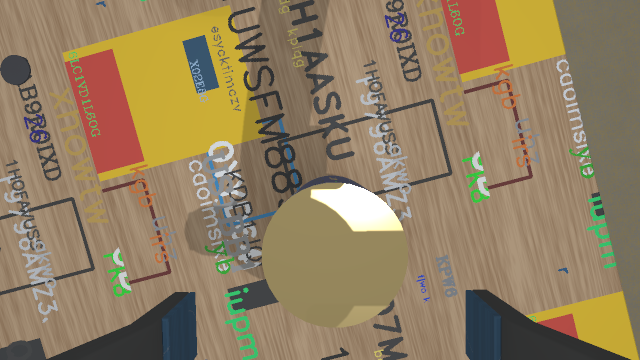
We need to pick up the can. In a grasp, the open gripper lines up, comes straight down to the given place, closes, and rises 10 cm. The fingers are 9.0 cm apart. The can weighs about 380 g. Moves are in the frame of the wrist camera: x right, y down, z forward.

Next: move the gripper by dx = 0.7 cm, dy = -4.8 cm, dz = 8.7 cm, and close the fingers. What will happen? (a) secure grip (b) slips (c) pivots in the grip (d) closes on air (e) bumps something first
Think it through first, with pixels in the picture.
Open fingertips: [259, 181] and [417, 178]
Their height above the table: 8.4 cm
Way in: clear.
The fingers overlap it by 2.6 cm from their tips.
They meet a corner or a slope.
That's too steep for friction to hold.
Answer: b

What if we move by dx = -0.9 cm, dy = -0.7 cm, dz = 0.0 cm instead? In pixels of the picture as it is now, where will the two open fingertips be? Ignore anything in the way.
[169, 302] and [437, 300]

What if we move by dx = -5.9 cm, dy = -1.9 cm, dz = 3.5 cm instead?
[85, 249] and [293, 247]

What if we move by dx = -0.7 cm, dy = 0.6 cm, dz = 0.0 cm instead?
[175, 340] and [443, 338]

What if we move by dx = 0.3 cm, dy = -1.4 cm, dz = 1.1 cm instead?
[214, 274] and [461, 272]

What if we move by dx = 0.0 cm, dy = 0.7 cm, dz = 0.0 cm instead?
[196, 344] and [464, 343]
